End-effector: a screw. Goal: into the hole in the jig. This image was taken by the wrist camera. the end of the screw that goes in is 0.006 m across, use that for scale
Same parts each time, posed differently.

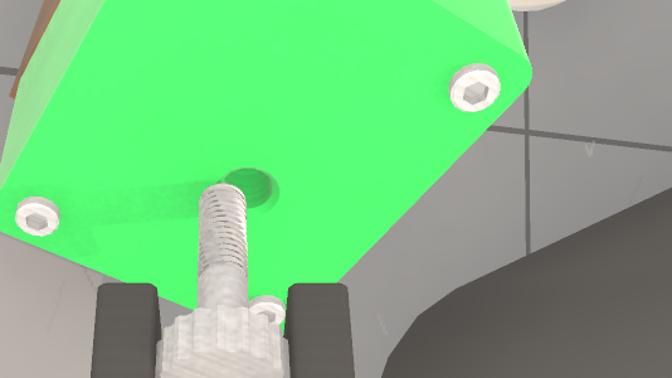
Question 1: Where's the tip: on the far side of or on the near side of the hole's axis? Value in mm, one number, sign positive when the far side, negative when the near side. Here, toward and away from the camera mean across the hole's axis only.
1
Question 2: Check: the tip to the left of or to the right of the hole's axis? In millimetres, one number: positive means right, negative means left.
-3
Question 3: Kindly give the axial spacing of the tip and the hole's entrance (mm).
0 mm

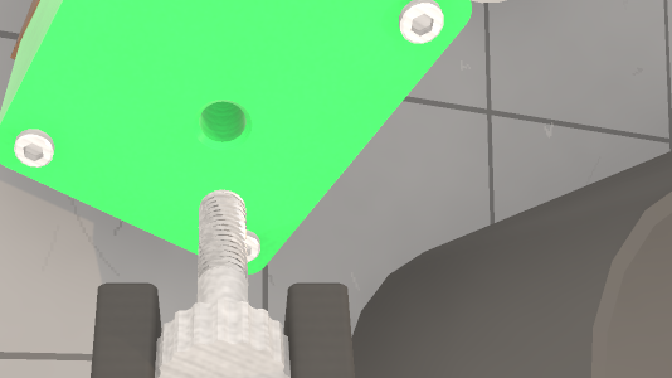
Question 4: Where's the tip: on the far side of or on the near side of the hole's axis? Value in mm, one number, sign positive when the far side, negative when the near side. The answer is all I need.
0
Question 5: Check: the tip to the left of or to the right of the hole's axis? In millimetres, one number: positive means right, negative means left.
0
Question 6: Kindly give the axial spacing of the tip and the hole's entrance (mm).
18 mm

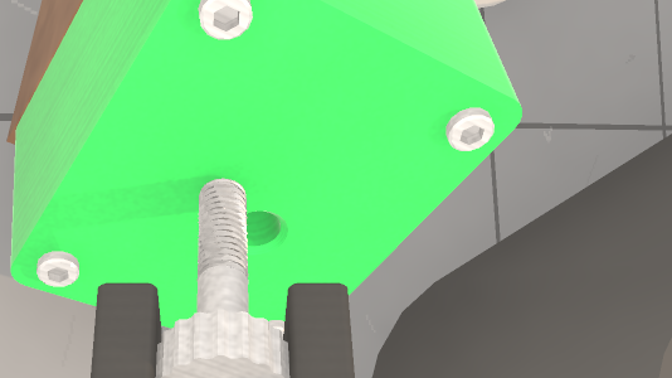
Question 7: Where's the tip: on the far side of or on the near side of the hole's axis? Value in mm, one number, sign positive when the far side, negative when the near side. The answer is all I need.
-8
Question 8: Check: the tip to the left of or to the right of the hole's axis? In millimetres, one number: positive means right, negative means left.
-4
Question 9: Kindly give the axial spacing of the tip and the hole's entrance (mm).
1 mm

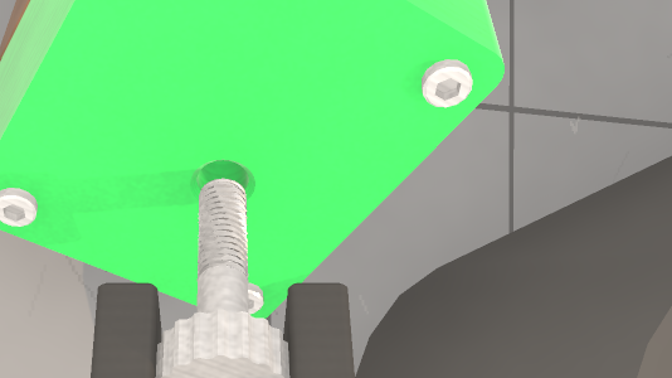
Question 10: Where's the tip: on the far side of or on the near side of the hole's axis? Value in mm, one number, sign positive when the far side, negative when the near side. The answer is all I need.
0
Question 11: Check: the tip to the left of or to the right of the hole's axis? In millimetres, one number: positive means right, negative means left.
0
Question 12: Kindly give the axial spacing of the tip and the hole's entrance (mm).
2 mm

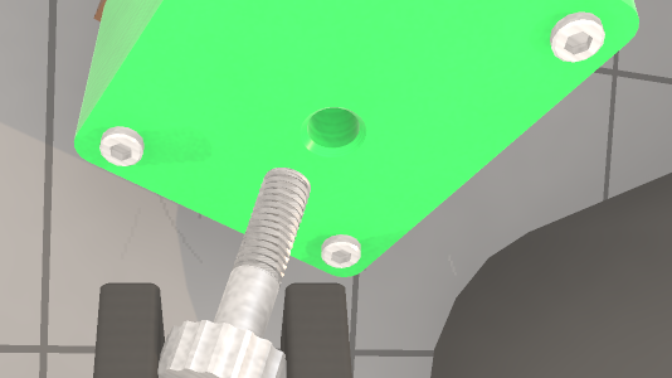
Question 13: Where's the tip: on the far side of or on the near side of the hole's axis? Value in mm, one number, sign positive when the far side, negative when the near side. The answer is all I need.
1
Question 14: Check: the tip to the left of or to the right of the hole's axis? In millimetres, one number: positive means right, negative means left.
-5
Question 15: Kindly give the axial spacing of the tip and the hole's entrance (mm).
7 mm

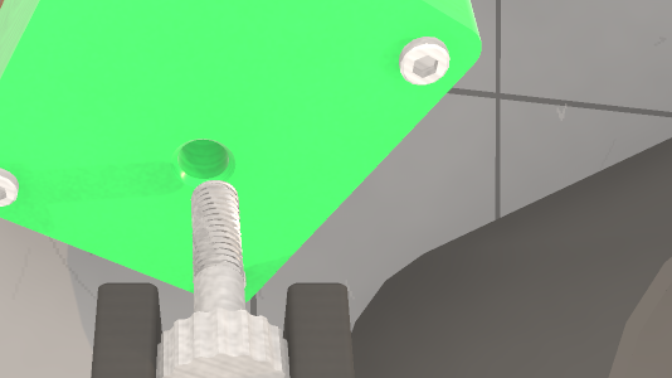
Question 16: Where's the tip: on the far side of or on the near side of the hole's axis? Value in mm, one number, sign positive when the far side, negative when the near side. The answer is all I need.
2
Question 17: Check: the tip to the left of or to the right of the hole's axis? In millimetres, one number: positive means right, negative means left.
2
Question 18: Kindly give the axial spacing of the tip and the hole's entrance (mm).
4 mm
